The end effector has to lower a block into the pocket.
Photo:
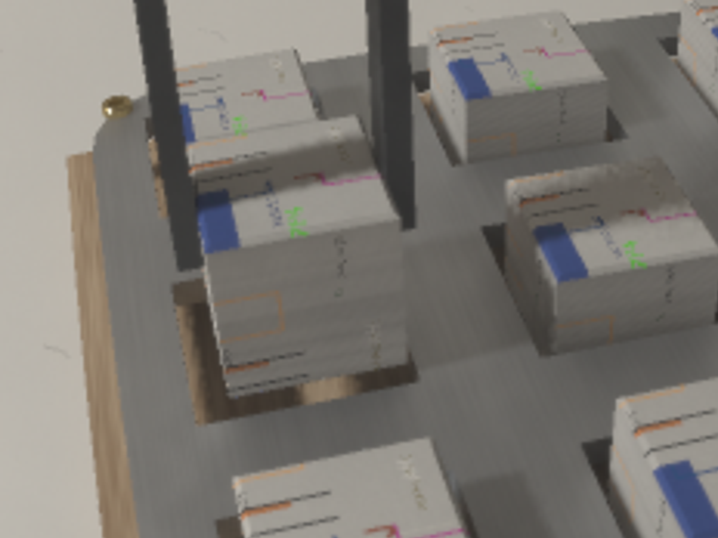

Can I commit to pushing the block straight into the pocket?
Yes. It's lined up and straight, so slide it straight in.
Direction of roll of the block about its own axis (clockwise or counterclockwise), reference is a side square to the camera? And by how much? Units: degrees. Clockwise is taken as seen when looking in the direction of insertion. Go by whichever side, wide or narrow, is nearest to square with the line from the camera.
counterclockwise, 6°
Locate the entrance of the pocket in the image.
[289, 330]
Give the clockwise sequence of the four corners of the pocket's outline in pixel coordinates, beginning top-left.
[170, 283], [372, 246], [421, 381], [196, 426]
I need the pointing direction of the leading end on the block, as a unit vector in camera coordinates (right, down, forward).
[-0.03, 0.71, 0.70]
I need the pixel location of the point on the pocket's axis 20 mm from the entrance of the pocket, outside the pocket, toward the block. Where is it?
[276, 224]
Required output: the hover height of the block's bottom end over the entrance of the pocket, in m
0.0013 m
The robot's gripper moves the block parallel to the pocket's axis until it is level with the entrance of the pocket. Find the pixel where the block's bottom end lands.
[303, 333]
